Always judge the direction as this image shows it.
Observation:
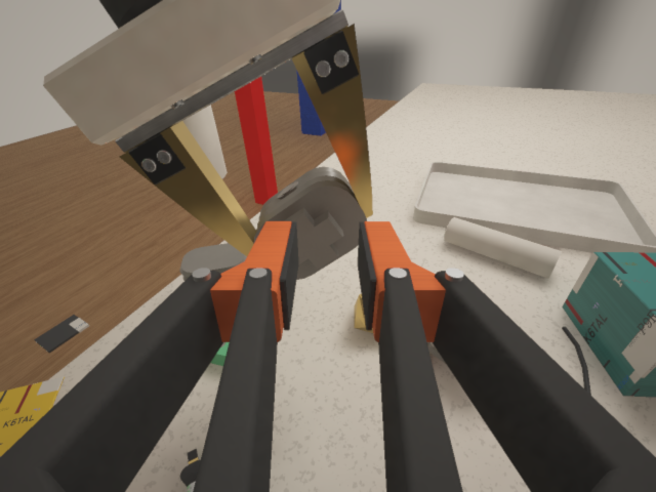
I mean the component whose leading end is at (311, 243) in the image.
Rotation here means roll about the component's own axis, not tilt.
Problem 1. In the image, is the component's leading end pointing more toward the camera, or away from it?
toward
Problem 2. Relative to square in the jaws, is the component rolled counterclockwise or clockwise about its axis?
counterclockwise
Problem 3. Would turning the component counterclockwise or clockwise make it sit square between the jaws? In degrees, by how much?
9° clockwise
